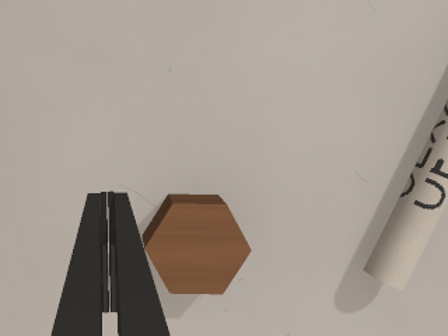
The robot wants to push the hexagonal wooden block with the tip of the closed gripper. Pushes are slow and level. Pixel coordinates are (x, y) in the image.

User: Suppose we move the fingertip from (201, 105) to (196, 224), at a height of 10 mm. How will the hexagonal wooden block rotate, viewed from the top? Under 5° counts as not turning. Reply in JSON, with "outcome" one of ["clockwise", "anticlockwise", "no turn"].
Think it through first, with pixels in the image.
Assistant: In the image, it goes mostly down.
The center of mass is at (194, 242).
The push's line passes through the center of mass.
Pushing down, through the center of mass, slides it with almost no turn.
Answer: {"outcome": "no turn"}
